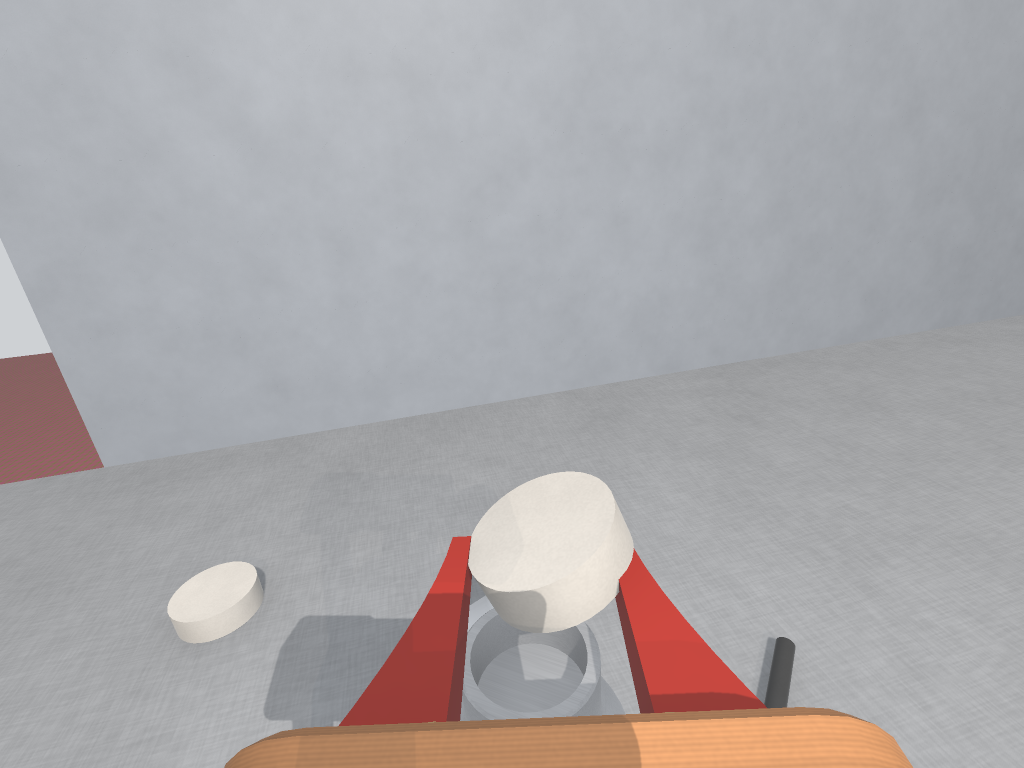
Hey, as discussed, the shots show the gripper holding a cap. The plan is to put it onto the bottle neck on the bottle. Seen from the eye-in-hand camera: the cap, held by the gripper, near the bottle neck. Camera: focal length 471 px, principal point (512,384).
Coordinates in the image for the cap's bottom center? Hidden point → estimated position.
(559,563)
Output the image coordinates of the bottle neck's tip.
(528,653)
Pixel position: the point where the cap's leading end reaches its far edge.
(553,514)
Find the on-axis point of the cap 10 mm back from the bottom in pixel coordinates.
(545,536)
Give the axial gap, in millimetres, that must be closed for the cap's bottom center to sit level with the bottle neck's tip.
16.1 mm
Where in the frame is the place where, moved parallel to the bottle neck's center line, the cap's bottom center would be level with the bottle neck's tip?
(561,608)
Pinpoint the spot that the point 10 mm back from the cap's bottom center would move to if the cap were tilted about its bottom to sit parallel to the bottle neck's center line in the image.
(558,533)
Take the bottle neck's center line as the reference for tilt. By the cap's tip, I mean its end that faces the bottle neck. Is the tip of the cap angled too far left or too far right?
Too far right
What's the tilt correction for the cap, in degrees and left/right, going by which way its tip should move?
21° left
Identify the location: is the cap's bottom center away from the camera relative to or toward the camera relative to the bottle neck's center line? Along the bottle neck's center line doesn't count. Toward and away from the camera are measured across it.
away
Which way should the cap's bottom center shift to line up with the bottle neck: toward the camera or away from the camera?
toward
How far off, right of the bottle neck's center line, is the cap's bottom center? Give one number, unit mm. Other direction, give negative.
9.7
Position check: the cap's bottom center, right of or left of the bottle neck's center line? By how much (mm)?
right, 9.7 mm
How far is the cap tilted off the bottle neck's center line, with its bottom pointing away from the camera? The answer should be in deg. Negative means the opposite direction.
2
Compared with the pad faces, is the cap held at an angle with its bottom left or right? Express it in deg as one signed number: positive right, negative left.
21
